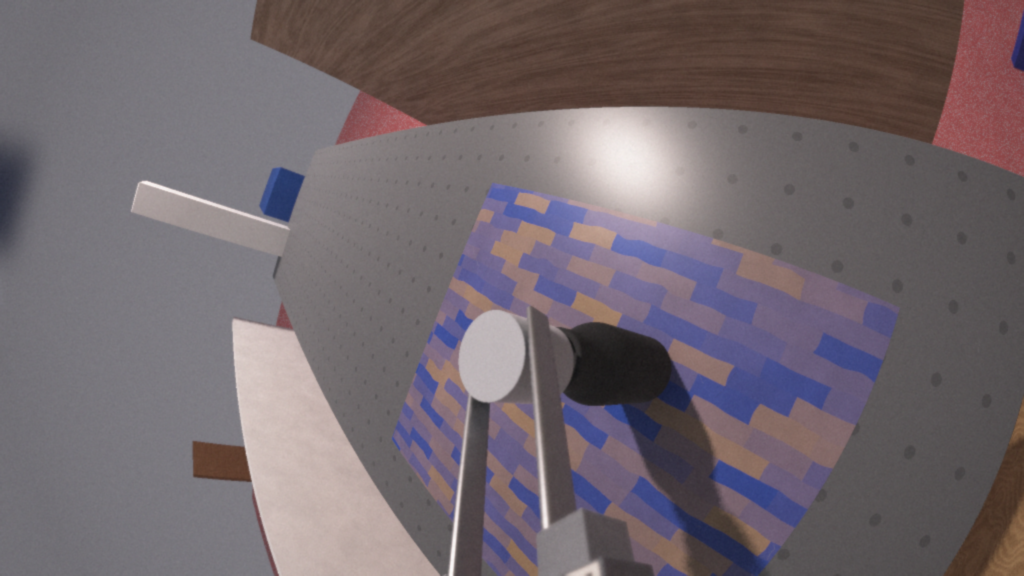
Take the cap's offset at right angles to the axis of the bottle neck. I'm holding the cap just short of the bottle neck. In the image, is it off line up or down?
down

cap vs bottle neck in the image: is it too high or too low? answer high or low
low

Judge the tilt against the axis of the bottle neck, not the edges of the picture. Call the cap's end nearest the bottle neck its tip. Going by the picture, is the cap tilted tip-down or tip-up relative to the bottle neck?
tip-down

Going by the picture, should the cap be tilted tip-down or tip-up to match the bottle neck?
tip-up

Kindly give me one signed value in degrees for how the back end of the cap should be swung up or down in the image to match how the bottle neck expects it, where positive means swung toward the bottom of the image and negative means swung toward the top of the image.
+1.6°

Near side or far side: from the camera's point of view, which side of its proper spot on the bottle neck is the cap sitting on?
Near side

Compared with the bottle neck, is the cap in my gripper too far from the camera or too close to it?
It's too close to the camera.
